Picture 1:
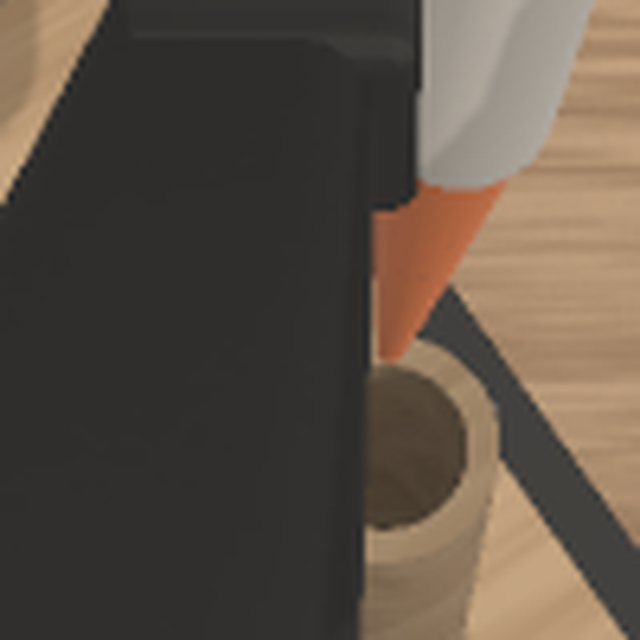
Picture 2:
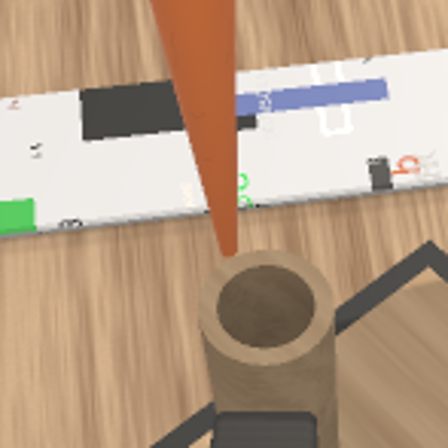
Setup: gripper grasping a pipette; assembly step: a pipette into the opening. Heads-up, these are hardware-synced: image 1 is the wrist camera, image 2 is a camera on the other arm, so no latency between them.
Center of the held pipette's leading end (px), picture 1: (390, 349)
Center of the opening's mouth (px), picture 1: (384, 446)
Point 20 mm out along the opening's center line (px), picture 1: (394, 350)
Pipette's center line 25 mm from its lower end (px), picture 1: (427, 210)
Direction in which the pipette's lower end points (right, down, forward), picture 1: [-0.09, 0.43, 0.90]
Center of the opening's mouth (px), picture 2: (265, 306)
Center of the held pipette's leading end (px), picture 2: (228, 250)
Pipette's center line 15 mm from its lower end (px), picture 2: (213, 143)
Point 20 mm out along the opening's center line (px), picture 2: (252, 184)
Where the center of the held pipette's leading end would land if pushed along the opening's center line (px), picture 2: (237, 308)
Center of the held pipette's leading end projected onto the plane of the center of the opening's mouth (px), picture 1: (385, 398)
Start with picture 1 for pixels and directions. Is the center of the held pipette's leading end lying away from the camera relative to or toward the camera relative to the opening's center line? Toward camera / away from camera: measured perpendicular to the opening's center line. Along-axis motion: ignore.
Away
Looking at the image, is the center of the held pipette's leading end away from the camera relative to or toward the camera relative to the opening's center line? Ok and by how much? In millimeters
2.9 mm away
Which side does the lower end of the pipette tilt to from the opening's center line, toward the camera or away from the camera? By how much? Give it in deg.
0°
